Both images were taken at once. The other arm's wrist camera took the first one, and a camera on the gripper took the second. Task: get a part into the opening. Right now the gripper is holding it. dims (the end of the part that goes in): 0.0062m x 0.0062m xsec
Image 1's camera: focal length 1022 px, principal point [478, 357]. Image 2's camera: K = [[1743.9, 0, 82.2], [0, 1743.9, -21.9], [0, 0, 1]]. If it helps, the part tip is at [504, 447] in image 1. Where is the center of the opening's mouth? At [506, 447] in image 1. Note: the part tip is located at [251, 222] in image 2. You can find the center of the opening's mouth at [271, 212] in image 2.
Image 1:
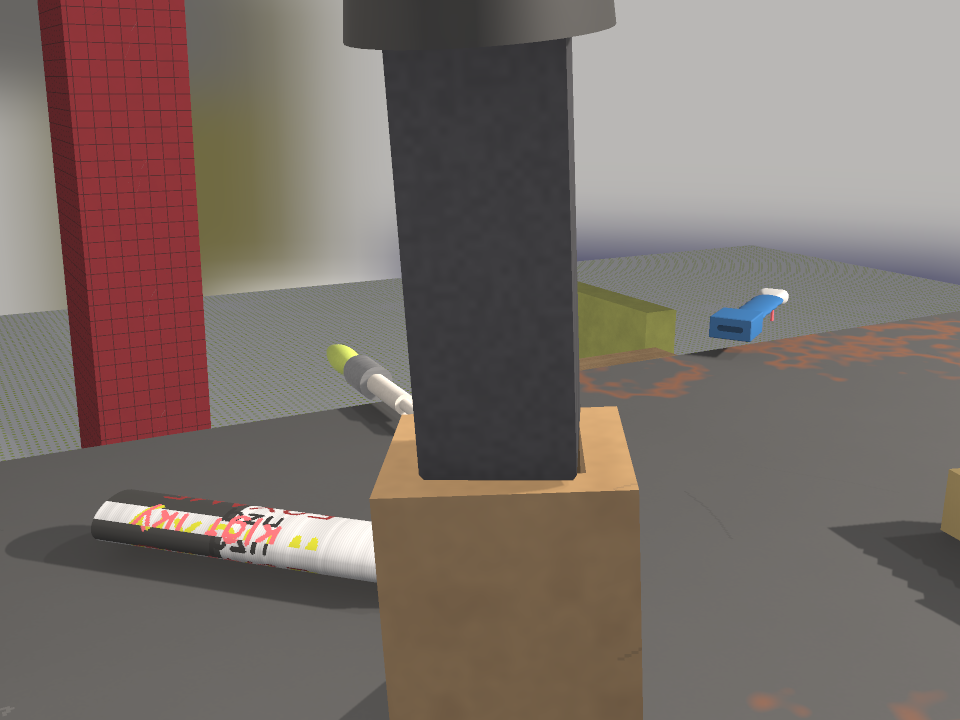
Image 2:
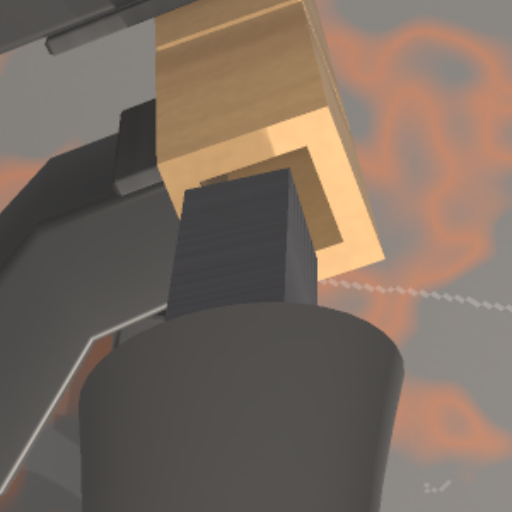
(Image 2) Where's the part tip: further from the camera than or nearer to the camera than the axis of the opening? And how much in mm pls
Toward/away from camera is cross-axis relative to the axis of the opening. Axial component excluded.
0 mm

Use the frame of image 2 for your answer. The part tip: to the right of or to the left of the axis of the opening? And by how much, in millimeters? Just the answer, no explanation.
Left, 1 mm

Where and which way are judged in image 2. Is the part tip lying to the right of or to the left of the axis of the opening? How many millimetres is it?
Left, 1 mm

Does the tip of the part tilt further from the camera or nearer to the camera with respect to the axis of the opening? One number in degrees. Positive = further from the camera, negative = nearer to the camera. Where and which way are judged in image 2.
-2

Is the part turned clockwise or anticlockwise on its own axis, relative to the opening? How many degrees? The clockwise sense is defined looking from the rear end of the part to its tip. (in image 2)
Clockwise, 4°
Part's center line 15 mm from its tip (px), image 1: [485, 78]
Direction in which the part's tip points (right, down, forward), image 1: [0.06, 0.93, 0.36]
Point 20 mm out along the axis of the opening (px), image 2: [300, 404]
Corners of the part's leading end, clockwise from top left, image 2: [185, 187], [289, 164], [317, 257], [214, 278]
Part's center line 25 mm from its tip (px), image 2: [229, 498]
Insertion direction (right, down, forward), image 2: [0.03, -0.33, 0.94]
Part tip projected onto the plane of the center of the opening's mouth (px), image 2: [251, 218]
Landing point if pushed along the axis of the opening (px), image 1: [505, 458]

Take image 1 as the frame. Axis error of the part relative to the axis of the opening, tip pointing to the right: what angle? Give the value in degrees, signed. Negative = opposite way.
0

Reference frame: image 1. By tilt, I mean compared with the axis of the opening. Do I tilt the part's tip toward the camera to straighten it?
Yes.

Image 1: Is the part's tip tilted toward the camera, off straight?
No.
